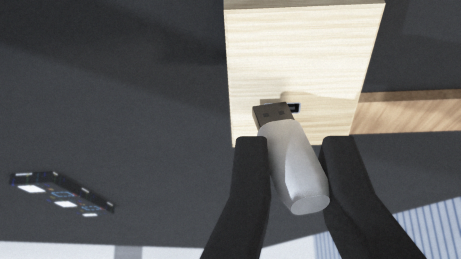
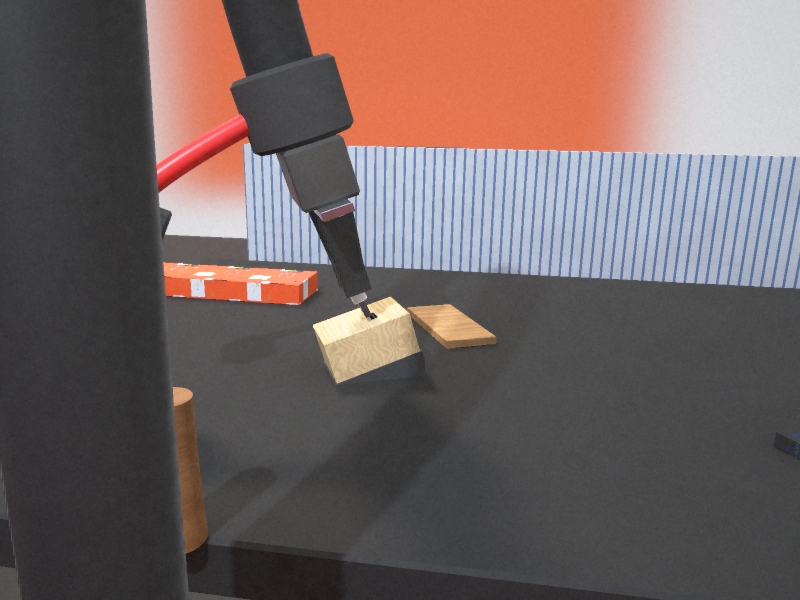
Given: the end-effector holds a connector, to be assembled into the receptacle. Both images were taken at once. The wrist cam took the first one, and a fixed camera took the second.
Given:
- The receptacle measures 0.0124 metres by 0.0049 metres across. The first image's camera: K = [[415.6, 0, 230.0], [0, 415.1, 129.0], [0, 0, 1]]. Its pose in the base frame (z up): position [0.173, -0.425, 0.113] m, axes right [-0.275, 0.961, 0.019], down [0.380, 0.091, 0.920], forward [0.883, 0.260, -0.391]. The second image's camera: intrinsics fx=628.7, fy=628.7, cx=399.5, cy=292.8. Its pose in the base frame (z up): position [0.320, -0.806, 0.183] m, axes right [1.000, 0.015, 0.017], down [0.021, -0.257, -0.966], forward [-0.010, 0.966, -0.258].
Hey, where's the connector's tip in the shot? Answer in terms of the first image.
[268, 108]
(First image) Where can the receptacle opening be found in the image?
[281, 108]
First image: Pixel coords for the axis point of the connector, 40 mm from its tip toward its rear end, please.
[307, 198]
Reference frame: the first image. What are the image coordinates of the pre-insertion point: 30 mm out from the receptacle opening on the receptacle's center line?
[290, 179]
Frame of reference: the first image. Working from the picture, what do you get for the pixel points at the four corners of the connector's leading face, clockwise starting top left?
[252, 105], [286, 101], [285, 111], [251, 115]
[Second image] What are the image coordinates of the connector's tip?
[367, 315]
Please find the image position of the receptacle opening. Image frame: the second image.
[372, 316]
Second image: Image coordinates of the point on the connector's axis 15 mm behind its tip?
[358, 297]
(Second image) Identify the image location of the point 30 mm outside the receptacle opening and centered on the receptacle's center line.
[360, 278]
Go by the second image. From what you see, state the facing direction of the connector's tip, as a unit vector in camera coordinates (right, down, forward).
[0.43, 0.89, 0.17]
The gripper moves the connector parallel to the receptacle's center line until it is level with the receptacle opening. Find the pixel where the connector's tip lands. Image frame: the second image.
[369, 319]
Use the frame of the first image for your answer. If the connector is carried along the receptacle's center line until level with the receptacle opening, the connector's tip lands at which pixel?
[268, 101]
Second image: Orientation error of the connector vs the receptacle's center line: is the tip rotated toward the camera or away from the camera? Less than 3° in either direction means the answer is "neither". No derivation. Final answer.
Toward
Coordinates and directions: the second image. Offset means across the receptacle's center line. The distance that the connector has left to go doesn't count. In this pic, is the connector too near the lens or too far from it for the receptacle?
Too near
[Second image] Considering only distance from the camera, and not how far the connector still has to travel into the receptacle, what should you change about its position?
Move it farther from the camera
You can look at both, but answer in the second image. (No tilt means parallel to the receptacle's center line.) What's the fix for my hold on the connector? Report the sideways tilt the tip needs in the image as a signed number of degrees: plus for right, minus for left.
-9°
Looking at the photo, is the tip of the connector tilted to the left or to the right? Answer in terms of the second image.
To the right.
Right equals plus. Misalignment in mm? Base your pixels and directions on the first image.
-4.5 mm
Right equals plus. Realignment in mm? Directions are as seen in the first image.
4.5 mm
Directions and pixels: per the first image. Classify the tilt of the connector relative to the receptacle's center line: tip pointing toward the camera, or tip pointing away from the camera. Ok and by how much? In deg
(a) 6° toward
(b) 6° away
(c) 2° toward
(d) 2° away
b
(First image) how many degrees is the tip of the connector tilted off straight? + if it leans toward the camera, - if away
-6°
